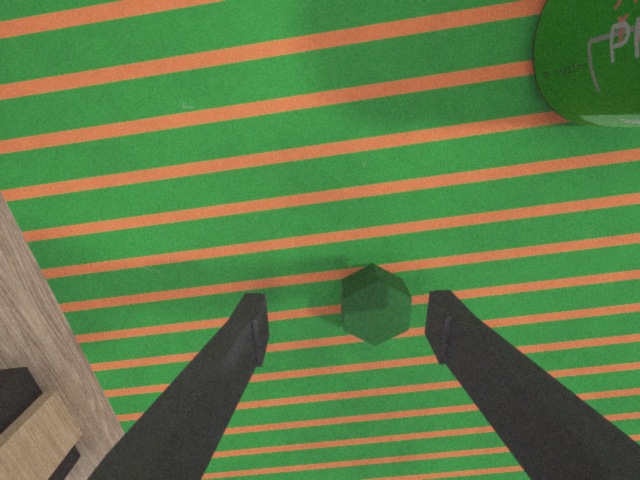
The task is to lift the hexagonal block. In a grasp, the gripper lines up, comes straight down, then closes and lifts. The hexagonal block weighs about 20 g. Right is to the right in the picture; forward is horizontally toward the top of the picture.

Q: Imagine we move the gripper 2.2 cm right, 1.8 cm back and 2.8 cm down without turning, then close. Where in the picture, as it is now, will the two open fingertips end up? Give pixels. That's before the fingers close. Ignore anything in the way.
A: (318, 312) and (446, 310)

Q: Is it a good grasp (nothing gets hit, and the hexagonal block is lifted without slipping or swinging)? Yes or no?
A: Yes

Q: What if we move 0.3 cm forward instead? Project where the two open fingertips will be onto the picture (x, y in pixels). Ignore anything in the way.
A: (266, 309) and (426, 306)

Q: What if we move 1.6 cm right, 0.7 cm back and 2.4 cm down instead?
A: (306, 299) and (440, 297)
